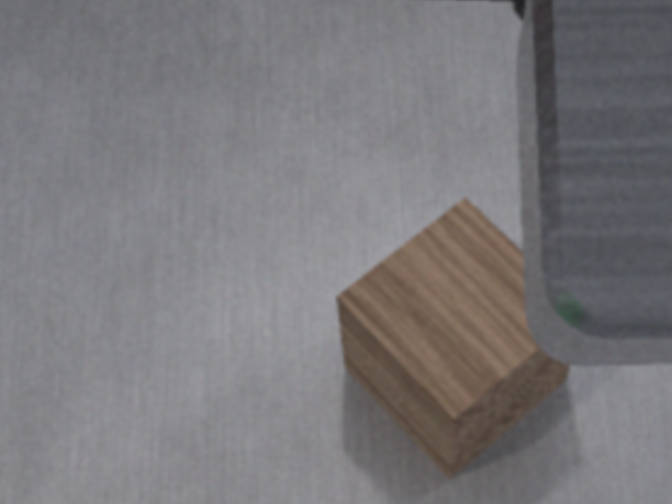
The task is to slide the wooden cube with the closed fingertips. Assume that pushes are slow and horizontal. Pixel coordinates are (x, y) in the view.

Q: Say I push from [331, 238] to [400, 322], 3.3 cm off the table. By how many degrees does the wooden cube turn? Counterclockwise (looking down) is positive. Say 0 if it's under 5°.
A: 19

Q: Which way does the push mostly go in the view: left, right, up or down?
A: down
